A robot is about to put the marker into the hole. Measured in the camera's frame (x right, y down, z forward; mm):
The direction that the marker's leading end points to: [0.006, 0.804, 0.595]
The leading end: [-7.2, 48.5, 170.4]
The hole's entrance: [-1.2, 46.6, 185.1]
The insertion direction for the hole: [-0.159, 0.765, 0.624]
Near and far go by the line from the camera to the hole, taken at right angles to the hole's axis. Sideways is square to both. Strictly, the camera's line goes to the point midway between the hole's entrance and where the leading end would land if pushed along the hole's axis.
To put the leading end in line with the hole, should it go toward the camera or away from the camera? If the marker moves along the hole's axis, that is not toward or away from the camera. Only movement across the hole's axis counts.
away

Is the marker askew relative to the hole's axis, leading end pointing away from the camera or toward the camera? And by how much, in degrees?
toward, 1°

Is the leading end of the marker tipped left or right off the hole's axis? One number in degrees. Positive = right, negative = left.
+10

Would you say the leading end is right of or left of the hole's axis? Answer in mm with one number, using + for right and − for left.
-4.8
